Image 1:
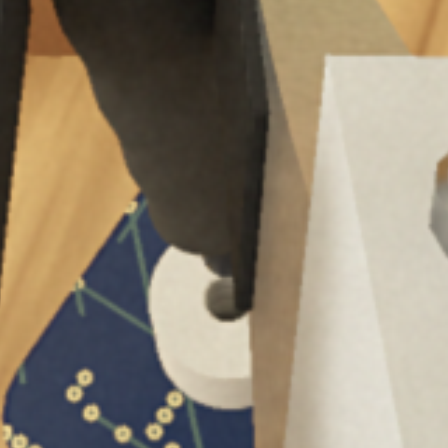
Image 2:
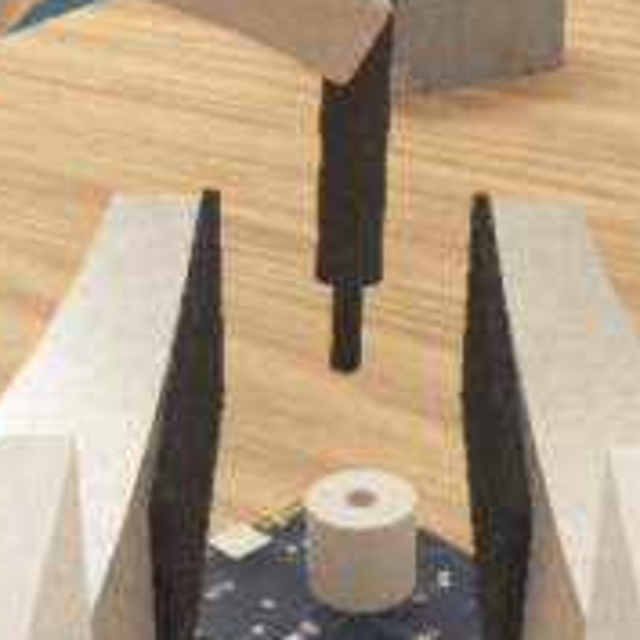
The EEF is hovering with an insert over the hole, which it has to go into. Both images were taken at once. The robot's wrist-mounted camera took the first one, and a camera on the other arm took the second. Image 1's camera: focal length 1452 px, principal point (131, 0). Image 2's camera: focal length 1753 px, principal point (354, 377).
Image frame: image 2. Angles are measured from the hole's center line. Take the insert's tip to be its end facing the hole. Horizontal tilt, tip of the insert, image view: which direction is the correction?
Right
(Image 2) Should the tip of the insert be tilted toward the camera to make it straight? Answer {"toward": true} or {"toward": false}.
{"toward": false}
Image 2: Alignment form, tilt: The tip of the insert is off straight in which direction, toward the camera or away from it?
The tip is off straight by 6° toward the camera.
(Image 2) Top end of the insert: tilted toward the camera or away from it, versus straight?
Away
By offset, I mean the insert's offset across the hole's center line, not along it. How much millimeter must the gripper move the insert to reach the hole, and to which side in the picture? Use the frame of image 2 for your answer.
2.1 mm to the right
